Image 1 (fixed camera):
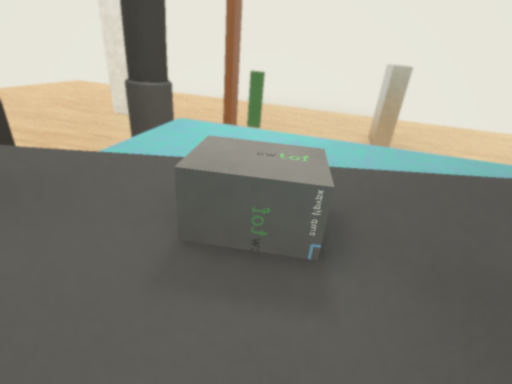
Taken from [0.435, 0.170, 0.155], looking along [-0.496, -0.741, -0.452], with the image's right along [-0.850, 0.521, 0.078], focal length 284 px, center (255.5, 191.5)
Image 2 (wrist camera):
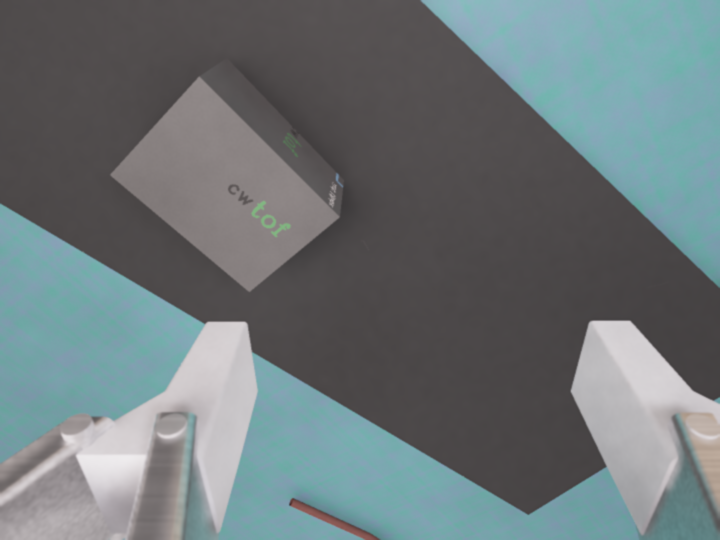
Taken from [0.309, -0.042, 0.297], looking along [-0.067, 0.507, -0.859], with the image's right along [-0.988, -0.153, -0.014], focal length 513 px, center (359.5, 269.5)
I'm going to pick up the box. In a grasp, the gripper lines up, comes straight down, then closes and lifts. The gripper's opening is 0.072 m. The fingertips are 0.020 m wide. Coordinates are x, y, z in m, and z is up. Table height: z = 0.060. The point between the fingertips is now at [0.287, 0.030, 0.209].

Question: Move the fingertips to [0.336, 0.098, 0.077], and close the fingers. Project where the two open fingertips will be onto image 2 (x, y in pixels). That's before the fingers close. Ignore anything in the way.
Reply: [199, 275] and [341, 275]

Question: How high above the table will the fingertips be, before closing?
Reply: 0.017 m

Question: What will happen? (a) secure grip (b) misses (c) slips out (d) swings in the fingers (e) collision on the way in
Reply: c

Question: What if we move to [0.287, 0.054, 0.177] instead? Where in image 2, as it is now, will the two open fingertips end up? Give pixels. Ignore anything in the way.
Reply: [269, 349] and [511, 349]

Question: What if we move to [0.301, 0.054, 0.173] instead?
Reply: [224, 335] and [462, 335]

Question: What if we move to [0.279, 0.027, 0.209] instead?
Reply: [286, 353] and [617, 352]

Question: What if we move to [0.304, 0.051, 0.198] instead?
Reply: [190, 381] and [468, 381]
